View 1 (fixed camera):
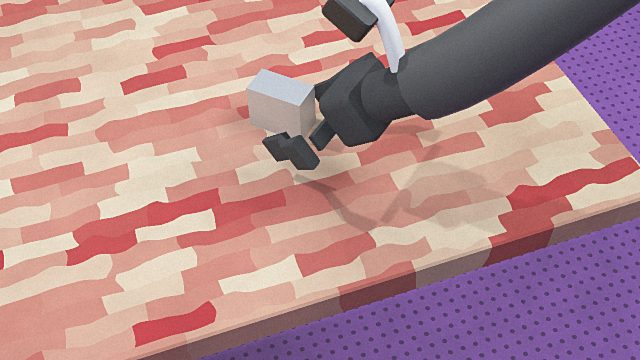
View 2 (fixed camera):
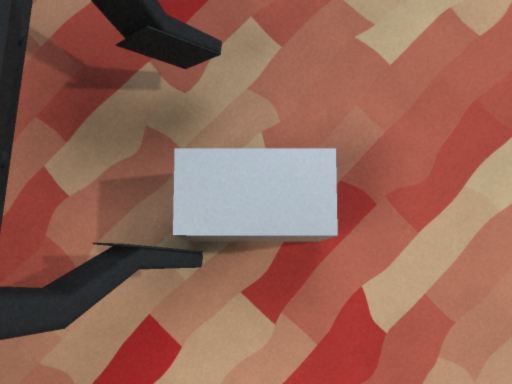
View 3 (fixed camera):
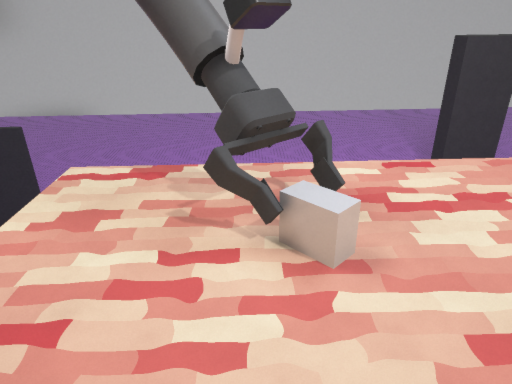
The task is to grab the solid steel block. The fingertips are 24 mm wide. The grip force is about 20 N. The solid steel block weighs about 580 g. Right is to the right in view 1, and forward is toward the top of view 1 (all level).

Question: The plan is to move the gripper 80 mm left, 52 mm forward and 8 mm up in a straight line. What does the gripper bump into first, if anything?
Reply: Nothing
